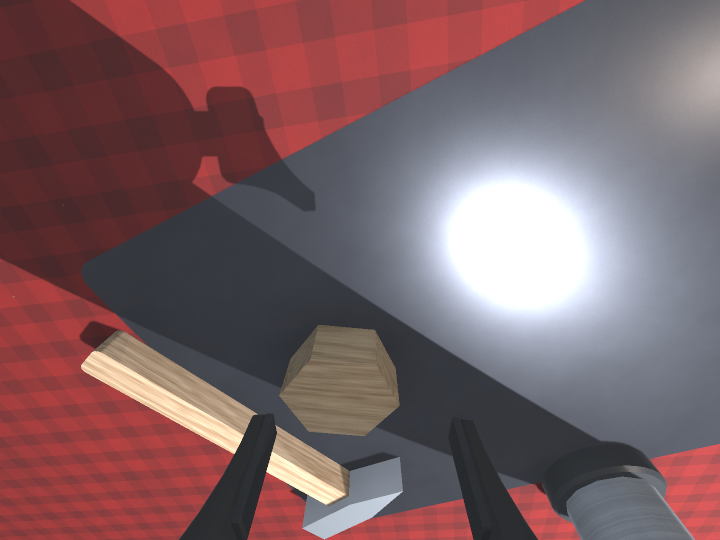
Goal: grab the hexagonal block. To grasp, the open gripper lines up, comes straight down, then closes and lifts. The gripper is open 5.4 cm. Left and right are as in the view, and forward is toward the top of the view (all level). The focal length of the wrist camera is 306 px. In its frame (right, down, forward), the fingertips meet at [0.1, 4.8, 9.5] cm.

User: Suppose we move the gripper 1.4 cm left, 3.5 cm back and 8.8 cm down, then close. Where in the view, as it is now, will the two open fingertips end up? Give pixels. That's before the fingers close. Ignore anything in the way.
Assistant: [298, 331] and [385, 333]

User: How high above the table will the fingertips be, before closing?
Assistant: 1.2 cm

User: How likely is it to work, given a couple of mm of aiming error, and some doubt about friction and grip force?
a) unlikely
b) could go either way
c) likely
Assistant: a

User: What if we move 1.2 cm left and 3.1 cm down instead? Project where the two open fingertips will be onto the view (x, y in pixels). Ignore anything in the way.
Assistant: [267, 353] and [402, 355]

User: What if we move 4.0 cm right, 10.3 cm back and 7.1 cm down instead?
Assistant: [382, 429] and [463, 430]
